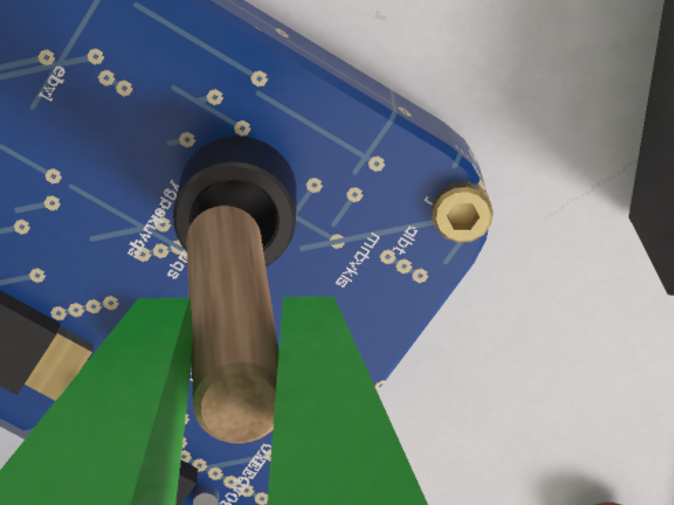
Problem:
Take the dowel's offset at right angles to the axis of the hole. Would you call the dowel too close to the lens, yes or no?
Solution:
No

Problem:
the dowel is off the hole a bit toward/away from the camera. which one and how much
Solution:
away, 1.1 mm

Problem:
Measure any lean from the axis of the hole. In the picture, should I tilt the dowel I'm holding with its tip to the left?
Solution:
No

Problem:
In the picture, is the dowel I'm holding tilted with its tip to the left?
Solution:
Yes

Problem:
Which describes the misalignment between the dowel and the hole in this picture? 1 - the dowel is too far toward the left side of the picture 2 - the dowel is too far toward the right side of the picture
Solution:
1

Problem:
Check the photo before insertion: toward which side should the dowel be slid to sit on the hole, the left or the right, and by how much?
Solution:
The right, 0.9 mm
